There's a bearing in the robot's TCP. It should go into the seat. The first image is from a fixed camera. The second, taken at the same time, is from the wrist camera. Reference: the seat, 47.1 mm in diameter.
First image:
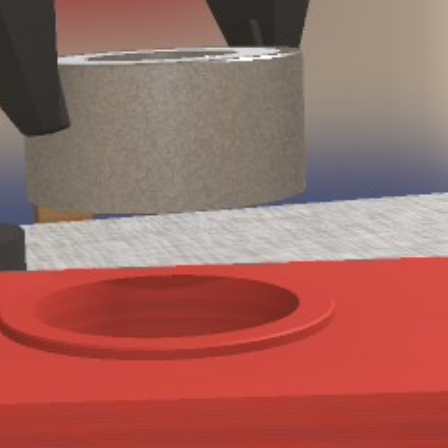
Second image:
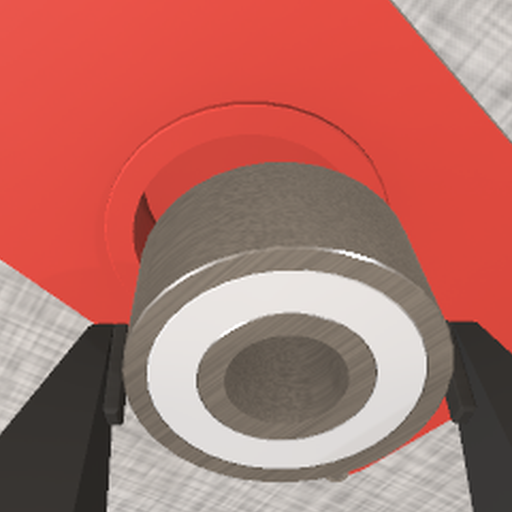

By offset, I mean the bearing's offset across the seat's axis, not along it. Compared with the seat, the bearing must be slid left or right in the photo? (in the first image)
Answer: Left
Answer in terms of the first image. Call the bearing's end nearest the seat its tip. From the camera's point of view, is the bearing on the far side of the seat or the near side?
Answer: The near side
